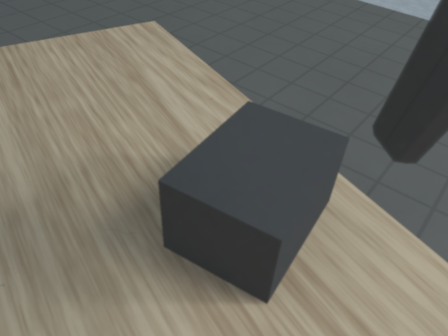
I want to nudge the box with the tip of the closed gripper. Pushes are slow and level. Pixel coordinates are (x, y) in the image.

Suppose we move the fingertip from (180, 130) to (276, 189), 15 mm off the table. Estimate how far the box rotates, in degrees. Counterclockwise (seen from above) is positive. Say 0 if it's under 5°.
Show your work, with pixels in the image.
In the image, it goes mostly right.
The center of mass is at (256, 192). Projected to the push's height, it's at (255, 200).
The push's line passes above the center of mass.
Pushing right, above the center of mass, turns it clockwise.
Answer: -42
